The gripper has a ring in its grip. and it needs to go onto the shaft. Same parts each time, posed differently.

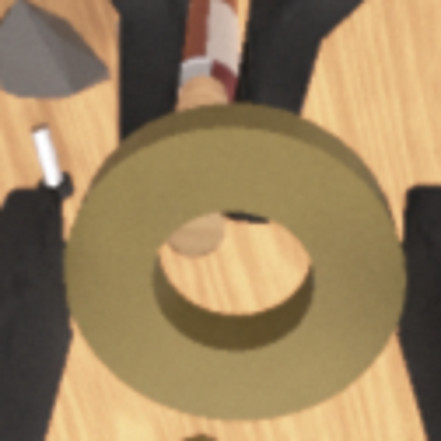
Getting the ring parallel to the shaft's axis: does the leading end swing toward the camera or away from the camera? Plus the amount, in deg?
0.0 deg
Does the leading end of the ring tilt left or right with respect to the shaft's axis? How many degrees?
Right, 2.5 deg

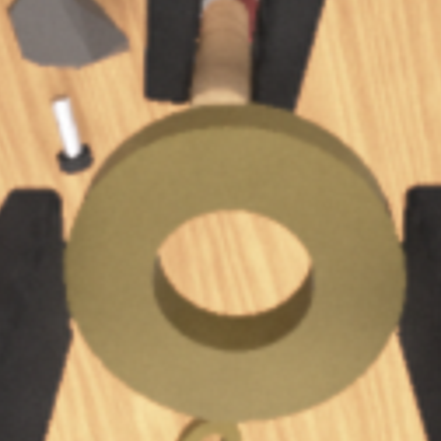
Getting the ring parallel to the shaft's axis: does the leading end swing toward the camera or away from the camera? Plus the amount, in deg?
Toward, 0.3 deg
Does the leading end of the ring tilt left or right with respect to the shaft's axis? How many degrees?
Right, 1.3 deg

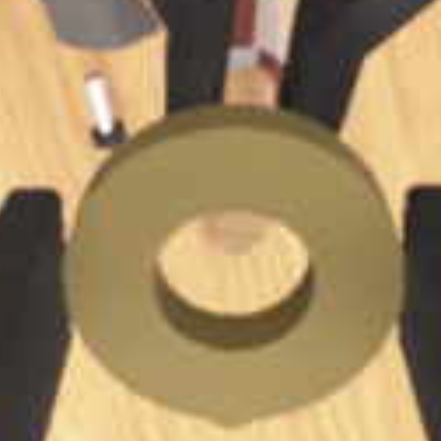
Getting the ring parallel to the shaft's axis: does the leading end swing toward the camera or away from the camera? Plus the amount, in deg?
Toward, 4.8 deg
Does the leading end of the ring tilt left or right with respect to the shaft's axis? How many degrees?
Left, 3.4 deg

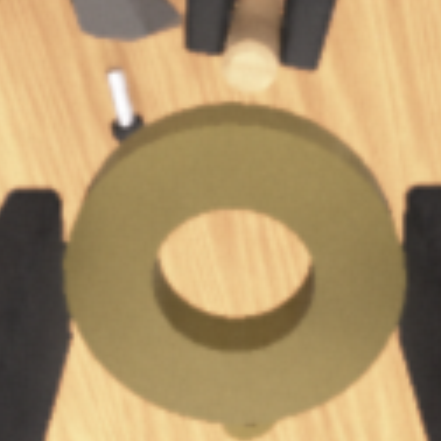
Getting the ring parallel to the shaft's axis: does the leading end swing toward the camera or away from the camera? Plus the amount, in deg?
Toward, 2.9 deg
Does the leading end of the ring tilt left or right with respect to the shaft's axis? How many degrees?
Left, 3.0 deg

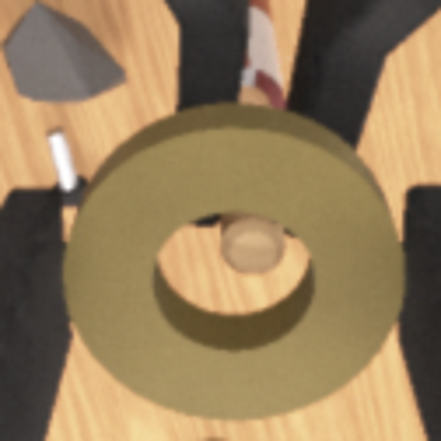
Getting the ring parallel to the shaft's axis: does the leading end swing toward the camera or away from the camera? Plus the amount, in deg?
Away, 0.1 deg
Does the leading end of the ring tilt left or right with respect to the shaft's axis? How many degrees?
0.0 deg

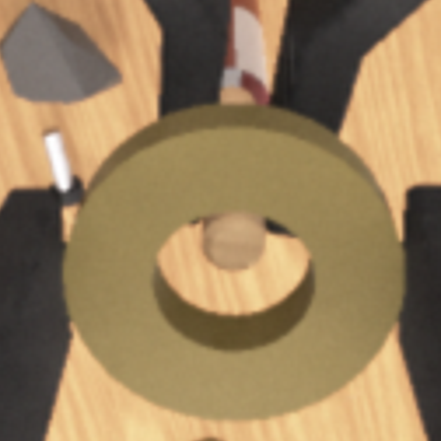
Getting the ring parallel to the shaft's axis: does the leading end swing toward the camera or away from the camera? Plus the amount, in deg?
Toward, 0.2 deg
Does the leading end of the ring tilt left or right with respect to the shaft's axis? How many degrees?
Right, 0.1 deg

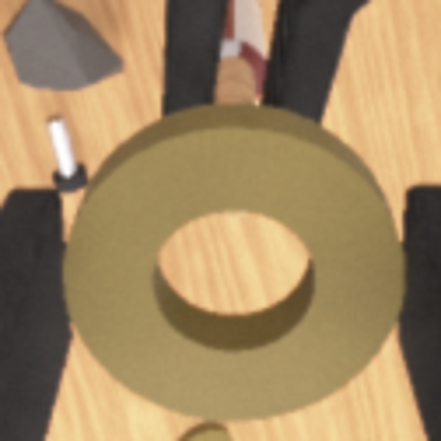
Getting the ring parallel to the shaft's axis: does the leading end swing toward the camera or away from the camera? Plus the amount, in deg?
0.0 deg
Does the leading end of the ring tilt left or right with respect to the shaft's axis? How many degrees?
0.0 deg
